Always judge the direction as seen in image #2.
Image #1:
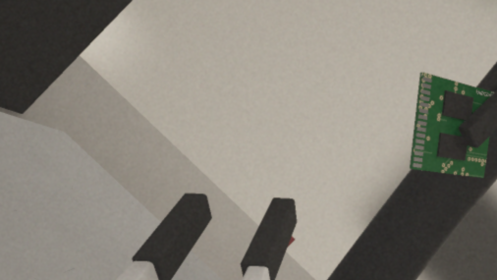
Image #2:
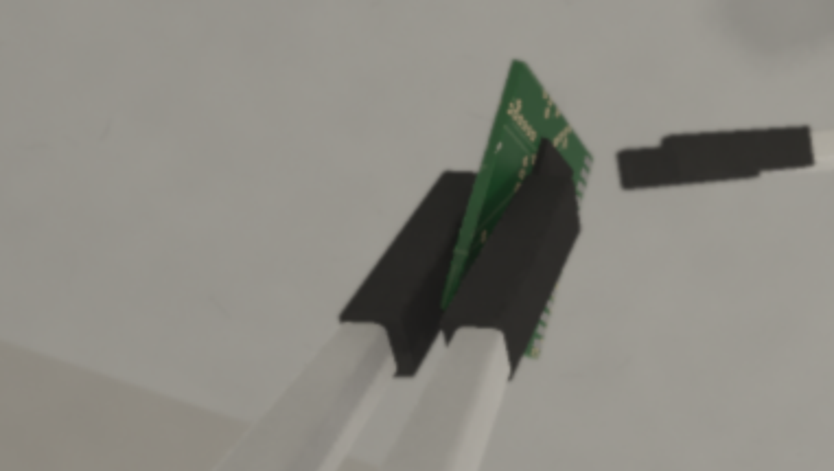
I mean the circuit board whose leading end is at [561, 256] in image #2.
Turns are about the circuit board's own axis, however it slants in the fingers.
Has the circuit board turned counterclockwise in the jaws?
no
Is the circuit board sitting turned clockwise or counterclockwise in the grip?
clockwise
